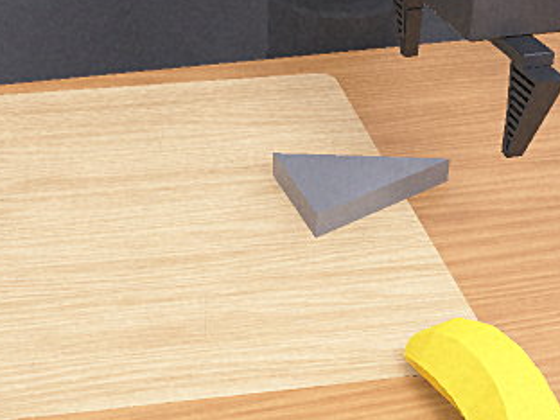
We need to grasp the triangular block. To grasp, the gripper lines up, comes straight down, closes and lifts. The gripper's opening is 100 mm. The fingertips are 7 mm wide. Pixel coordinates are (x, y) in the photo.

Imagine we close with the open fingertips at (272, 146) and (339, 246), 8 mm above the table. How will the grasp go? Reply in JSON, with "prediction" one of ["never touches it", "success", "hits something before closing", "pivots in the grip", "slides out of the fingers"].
{"prediction": "success"}
